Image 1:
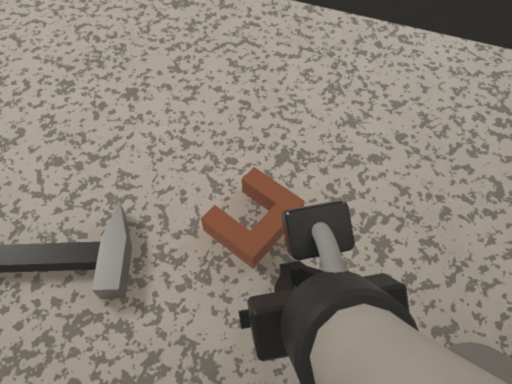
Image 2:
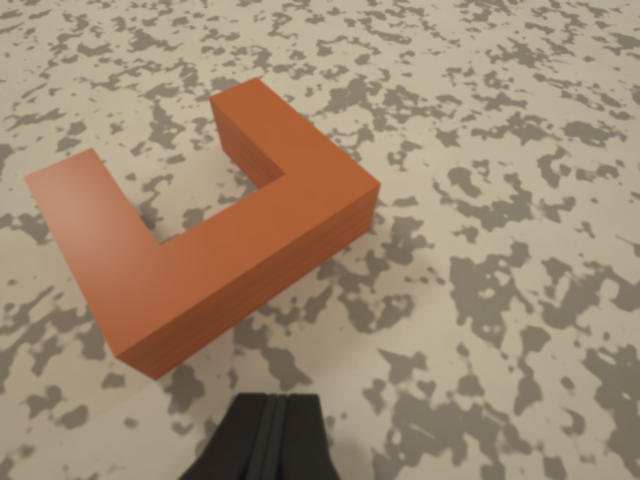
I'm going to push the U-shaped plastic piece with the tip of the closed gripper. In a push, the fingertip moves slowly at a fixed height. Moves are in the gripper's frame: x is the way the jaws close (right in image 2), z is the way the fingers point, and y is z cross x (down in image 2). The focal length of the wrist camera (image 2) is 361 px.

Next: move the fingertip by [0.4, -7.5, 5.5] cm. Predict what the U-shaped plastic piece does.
It slides, and turns counterclockwise by about 35° (seen from above).
